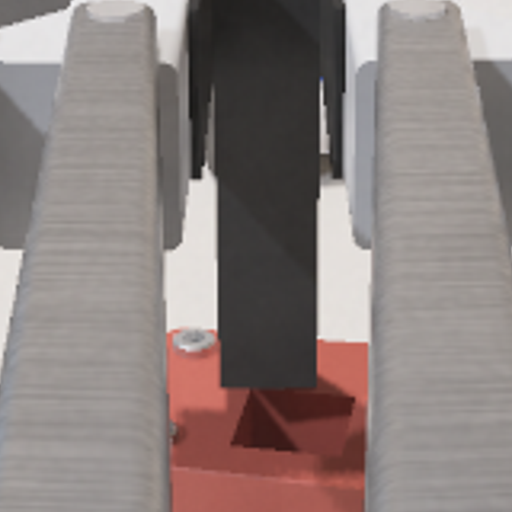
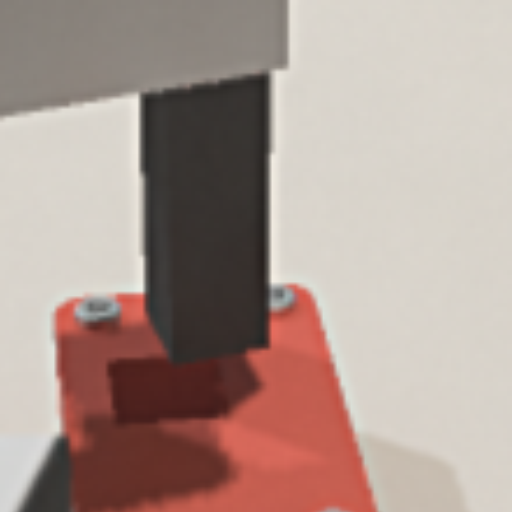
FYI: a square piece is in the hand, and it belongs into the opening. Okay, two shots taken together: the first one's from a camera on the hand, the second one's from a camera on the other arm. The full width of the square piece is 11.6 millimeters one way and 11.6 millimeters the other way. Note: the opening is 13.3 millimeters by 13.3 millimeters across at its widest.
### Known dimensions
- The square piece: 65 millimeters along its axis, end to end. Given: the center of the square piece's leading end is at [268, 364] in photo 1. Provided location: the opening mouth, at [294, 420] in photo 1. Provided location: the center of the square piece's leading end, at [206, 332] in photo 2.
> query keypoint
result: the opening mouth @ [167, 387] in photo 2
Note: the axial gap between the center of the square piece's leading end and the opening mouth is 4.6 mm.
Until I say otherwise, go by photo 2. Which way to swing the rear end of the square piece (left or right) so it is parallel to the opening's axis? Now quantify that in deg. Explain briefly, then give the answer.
Bottom at [206, 332]
20 mm back along its center line: [204, 183]
If it were straight, that would be at [204, 183]
The difference has a component of 0.0 px right
At about 8.95 px/mm, that's 0.0 / 8.95 = 0.0 mm
Its rear end leans asin(0.0 / 20) = 0° that way
=> 0°

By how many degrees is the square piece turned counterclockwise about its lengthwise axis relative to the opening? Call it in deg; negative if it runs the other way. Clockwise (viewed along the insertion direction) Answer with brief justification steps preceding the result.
Across its bottom, its midline runs from [158, 340] to [253, 323]
Matched to the opening, that would run from [156, 335] to [255, 328]
So it's rolled about 11° counterclockwise
=> 11

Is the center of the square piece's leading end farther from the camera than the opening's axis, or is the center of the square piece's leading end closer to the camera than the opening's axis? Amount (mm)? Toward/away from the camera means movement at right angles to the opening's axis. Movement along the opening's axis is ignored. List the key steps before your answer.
Photo 2: bottom at [206, 332], opening at [167, 387]
Photo 1: bottom at [268, 364], opening at [294, 420]
Let g be the gap along the axis, d the offset away from photo 2's camera, and s the offset to the right in photo 2
s ≈ 4.7 mm
In photo 2 it looks 6.4 mm out along the axis: 0.82 g + 0.57 d - 0.01 s = 6.4
In photo 1 it looks -3.3 mm across the axis (right is positive): -0.97 d + 0.26 s = -3.3
Solving: g = 4.6 mm, d = 4.7 mm
=> 4.7 mm farther

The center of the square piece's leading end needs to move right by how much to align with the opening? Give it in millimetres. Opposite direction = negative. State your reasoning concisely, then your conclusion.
Bottom at [206, 332], opening at [167, 387]
Gap along the axis ≈ 4.6 mm
Pushed straight in, it lands at [206, 364]
Its miss has a component of 39.8 px right
Scale that way ≈ 8.53 px/mm
Offset = 39.8 / 8.53 = 4.7 mm
=> -4.7
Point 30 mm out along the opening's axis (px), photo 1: [295, 200]
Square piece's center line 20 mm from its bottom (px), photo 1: [267, 221]
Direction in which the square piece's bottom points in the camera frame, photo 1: [0.01, 0.98, 0.22]
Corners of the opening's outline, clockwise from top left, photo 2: [106, 360], [217, 352], [231, 416], [115, 425]
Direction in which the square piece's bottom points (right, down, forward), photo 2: [-0.01, 0.81, 0.58]
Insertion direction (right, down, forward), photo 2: [-0.01, 0.81, 0.58]
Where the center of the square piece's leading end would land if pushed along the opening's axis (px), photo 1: [268, 395]

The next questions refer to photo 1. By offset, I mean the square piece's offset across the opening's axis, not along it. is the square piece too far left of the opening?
yes
